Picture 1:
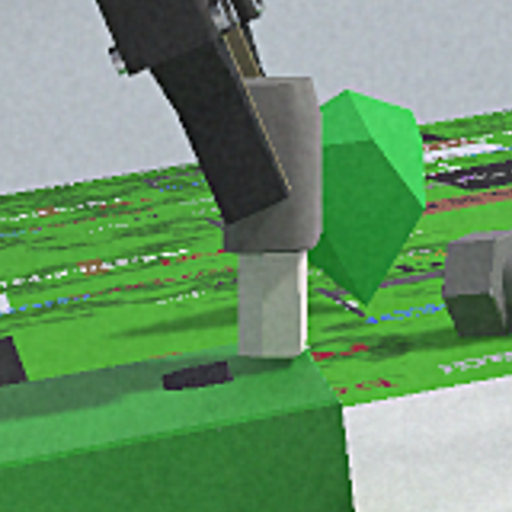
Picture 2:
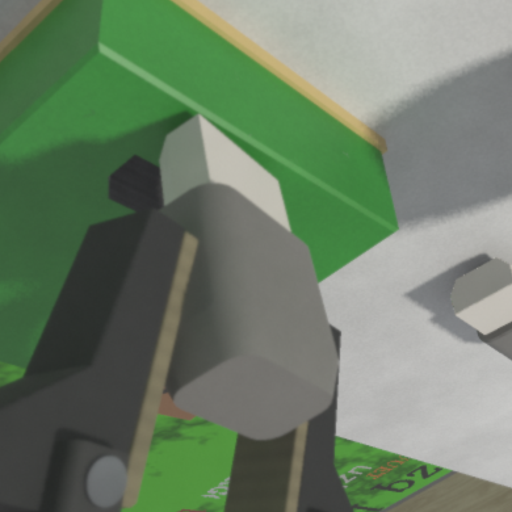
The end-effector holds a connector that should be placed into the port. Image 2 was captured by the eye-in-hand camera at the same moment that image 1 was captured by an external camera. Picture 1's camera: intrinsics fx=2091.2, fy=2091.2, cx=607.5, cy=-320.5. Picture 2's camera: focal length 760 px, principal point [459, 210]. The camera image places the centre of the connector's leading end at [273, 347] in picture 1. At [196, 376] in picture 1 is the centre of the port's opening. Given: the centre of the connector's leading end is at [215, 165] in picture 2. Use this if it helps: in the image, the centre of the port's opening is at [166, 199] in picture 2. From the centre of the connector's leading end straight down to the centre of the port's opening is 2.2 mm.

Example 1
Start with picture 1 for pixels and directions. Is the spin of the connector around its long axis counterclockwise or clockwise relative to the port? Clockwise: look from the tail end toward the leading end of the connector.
Clockwise
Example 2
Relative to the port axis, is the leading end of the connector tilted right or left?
Left
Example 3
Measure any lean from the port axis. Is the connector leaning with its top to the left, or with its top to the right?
Top to the right
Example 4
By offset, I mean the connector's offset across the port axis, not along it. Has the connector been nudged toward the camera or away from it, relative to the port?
Away from it
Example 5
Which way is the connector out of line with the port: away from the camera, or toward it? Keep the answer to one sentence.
It is out of line away from the camera.
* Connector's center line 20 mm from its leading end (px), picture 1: [273, 223]
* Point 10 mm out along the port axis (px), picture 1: [189, 314]
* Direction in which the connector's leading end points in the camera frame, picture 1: [0.02, 0.99, -0.12]
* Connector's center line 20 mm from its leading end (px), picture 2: [231, 258]
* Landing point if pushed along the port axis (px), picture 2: [214, 155]
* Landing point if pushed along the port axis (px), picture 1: [275, 361]
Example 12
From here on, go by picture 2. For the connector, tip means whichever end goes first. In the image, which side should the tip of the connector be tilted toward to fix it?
Right
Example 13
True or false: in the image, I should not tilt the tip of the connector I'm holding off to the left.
True
